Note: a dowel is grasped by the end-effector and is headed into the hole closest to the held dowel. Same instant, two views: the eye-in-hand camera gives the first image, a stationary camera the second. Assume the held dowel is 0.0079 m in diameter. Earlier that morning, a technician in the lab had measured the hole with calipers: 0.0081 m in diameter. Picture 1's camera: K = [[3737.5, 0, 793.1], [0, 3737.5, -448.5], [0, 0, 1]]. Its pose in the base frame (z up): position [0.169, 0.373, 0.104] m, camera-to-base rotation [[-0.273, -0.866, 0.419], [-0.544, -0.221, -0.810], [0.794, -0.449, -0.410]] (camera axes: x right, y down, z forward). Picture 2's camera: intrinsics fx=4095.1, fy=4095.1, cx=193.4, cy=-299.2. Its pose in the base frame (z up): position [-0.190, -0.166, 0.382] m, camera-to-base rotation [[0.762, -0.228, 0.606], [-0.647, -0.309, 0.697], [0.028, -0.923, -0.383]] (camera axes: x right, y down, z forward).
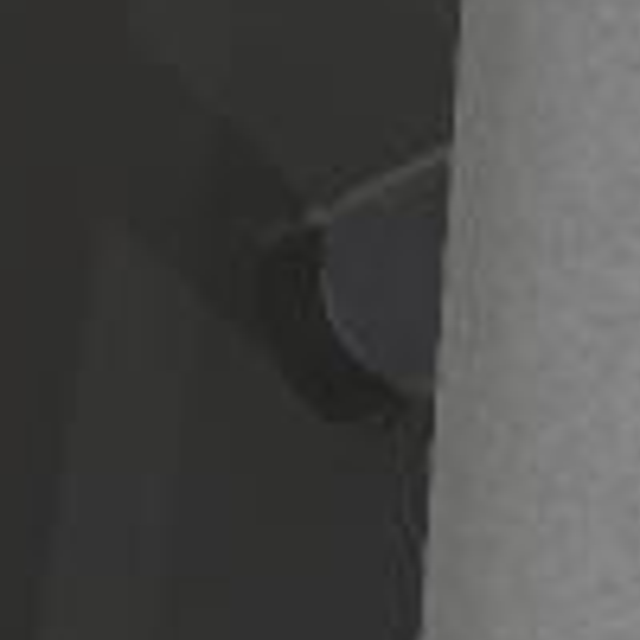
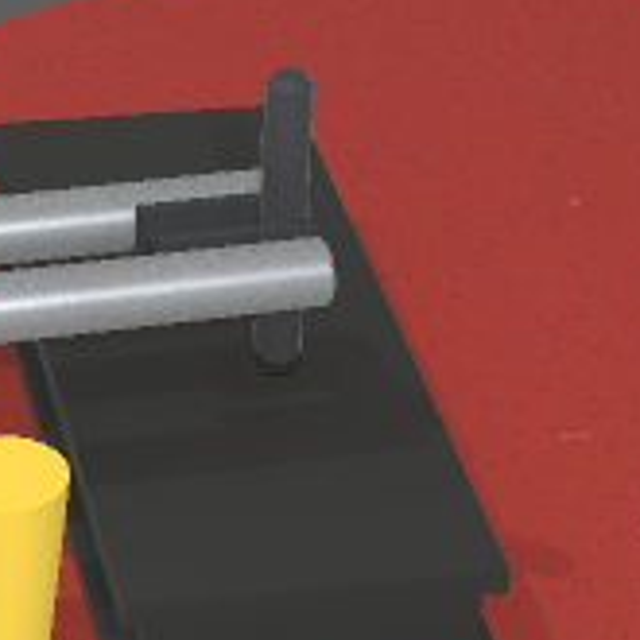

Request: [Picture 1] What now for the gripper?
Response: It's lined up and straight, so slide it straight in.
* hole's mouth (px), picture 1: (338, 319)
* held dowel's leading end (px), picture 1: (368, 305)
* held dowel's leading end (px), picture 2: (277, 354)
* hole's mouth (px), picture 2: (277, 362)
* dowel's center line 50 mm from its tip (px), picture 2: (289, 87)
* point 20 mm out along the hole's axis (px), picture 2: (281, 257)
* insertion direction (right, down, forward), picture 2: [-0.03, 0.92, 0.38]
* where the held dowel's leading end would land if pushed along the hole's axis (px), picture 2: (277, 362)
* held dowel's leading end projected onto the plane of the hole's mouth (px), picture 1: (338, 320)
